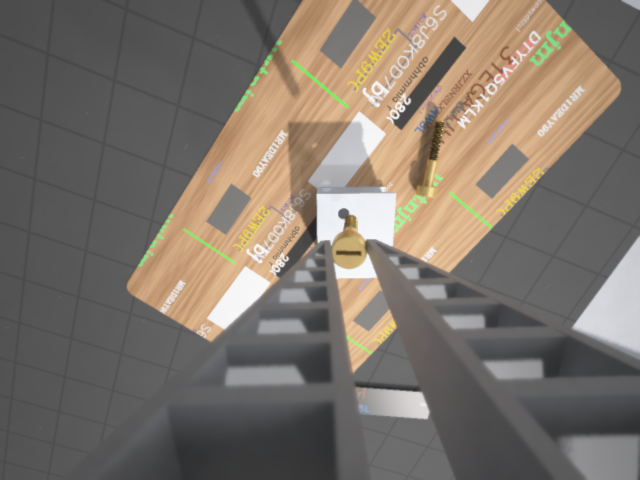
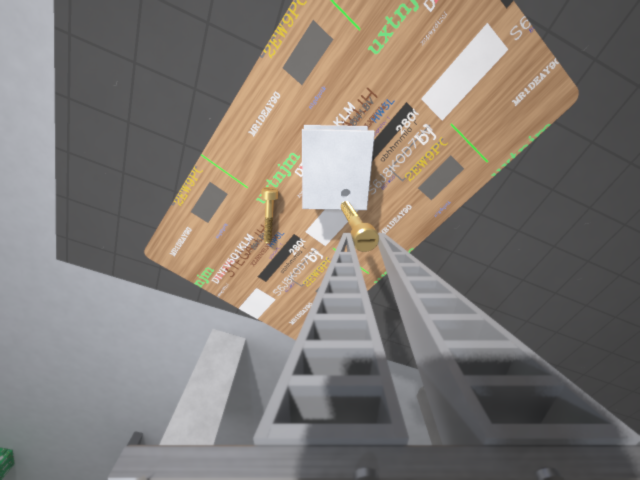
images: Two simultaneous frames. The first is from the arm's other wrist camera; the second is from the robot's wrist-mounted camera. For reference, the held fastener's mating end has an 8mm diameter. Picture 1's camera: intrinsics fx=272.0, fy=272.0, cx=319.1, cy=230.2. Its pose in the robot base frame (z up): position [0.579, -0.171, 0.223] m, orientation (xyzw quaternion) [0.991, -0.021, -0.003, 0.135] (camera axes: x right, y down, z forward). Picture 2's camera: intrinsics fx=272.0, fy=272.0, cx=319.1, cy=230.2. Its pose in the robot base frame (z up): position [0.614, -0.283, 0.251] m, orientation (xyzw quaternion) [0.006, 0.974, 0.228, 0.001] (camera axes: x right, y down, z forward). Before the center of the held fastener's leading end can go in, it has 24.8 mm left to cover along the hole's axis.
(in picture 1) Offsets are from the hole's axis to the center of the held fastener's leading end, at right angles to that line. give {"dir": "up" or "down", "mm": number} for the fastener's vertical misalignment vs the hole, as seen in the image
{"dir": "up", "mm": 1}

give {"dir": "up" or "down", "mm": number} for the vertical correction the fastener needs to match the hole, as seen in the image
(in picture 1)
{"dir": "down", "mm": 1}

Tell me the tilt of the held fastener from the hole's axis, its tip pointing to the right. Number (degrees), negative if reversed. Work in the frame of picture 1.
7.4

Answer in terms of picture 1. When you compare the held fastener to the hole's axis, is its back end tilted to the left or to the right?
Left

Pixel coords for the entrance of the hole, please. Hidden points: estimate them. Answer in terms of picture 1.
(343, 213)

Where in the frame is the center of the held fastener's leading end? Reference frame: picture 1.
(351, 220)

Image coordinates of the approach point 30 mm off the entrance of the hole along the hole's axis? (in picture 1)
(348, 224)

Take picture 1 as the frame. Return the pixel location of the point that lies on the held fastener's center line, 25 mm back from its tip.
(350, 232)

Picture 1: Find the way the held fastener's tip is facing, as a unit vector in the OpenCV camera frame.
[0.13, -0.27, 0.95]

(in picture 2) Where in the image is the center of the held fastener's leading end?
(345, 205)

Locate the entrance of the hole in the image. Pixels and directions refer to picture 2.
(345, 193)

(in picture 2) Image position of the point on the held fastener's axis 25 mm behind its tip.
(353, 219)

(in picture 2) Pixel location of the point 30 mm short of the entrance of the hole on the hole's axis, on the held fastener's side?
(349, 206)

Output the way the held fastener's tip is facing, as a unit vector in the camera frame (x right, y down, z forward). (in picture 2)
[-0.13, -0.44, 0.89]

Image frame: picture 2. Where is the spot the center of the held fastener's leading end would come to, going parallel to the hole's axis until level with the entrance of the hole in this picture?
(342, 194)

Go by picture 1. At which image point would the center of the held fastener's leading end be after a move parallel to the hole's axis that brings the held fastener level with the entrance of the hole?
(347, 212)
